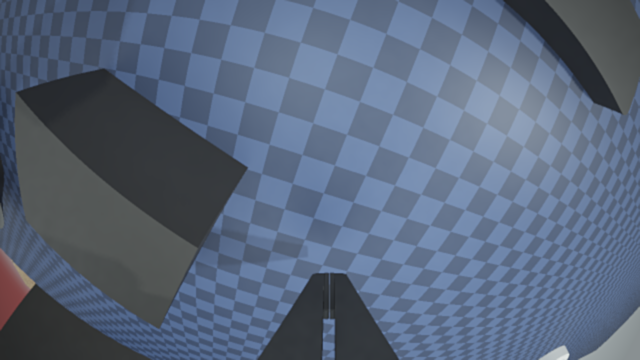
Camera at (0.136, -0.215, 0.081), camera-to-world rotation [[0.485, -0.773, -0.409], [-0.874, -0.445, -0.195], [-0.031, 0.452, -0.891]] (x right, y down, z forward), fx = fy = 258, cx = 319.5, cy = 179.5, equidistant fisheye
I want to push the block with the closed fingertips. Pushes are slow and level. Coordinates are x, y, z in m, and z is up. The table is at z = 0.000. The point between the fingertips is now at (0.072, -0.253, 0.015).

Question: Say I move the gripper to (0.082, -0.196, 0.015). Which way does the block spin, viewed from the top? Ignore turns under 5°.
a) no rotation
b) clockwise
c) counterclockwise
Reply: c

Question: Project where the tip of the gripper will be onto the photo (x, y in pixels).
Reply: (193, 189)
